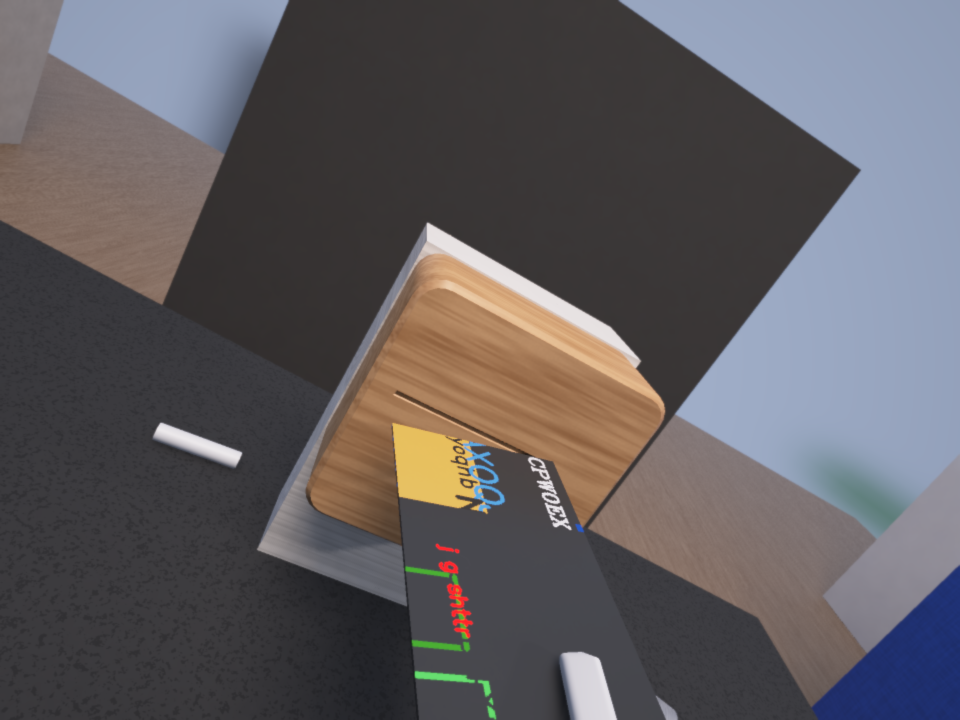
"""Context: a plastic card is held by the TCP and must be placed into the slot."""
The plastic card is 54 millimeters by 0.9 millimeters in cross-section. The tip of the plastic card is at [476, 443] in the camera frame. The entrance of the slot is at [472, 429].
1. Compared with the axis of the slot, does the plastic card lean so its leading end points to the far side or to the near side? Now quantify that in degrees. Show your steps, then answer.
If it were straight, the plastic card would be seen about 30° from end-on
It's seen about 40° from end-on
Its tail end leans 40 - 30 = 10° to the far side, so its leading end points to the near side
Answer: 10° to the near side
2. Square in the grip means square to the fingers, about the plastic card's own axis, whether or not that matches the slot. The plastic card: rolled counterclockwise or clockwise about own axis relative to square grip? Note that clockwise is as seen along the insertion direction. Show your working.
Across its leading end, its midline runs from [396, 424] to [548, 461]
Square in the fingers, that would run from [391, 455] to [557, 433]
So it's rolled about 25° clockwise
Answer: clockwise
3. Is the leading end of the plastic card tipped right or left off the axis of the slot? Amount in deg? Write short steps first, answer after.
Leading end at [476, 443]
50 mm back along its center line: [514, 580]
If it were straight, that would be at [493, 557]
The difference has a component of 18.0 px right
At about 4.4 px/mm, that's 18.0 / 4.4 = 4.1 mm
Its tail end leans asin(4.1 / 50) = 5° that way, so its leading end points left
Answer: 5° left
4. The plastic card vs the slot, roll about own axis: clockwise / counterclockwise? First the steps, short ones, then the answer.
Across its leading end, its midline runs from [396, 424] to [548, 461]
Matched to the slot, that would run from [401, 415] to [543, 468]
So it's rolled about 7° counterclockwise
Answer: counterclockwise
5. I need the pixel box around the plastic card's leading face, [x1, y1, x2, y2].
[395, 423, 549, 462]
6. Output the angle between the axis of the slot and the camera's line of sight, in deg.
29
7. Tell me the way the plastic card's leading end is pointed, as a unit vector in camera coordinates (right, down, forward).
[-0.18, -0.51, 0.84]
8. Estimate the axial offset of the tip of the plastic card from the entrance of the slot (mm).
8.3
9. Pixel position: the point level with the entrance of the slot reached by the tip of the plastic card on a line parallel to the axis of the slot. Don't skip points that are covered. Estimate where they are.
[474, 430]
